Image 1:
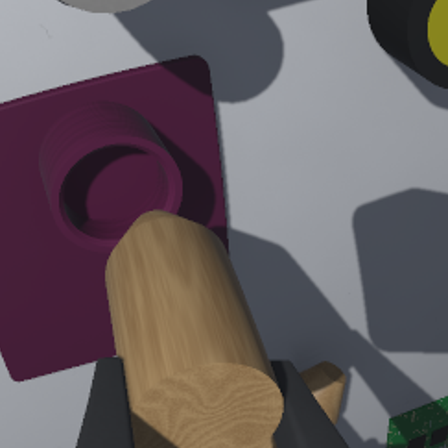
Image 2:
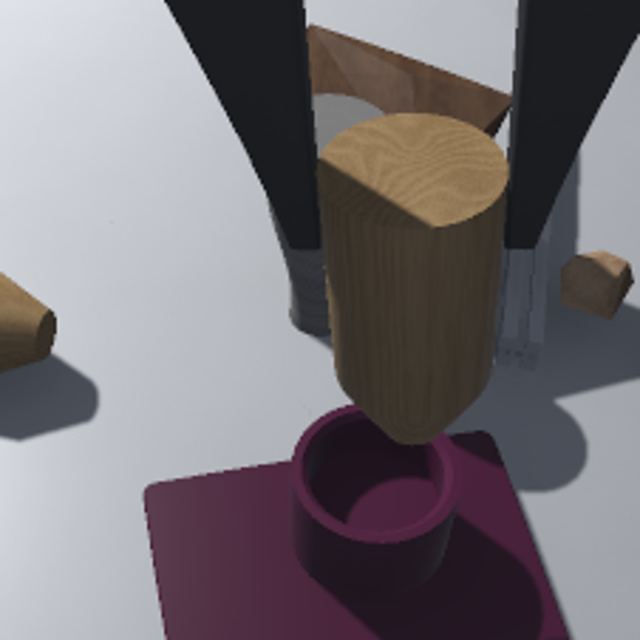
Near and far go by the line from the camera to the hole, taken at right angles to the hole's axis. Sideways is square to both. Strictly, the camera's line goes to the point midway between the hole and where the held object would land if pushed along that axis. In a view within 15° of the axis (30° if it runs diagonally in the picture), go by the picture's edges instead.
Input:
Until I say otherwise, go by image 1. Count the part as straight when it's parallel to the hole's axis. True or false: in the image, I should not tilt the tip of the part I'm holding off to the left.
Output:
False

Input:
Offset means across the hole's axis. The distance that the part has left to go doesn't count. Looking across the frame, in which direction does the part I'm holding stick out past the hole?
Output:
To the right.

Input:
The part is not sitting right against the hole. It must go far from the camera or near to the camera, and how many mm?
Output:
Near to the camera, by 2.5 mm.

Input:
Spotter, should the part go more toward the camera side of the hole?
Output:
Yes

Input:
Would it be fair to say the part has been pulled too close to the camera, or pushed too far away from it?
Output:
pushed
